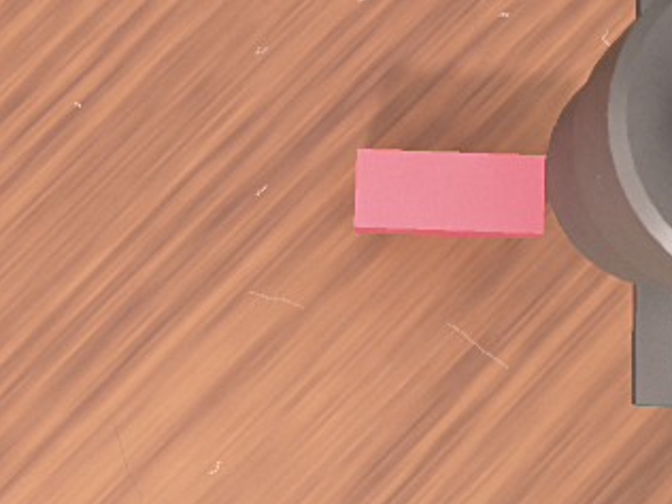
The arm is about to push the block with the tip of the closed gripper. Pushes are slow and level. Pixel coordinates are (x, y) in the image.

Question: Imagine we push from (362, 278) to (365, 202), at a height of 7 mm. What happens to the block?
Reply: It slides, and turns clockwise by about 25° (seen from above).
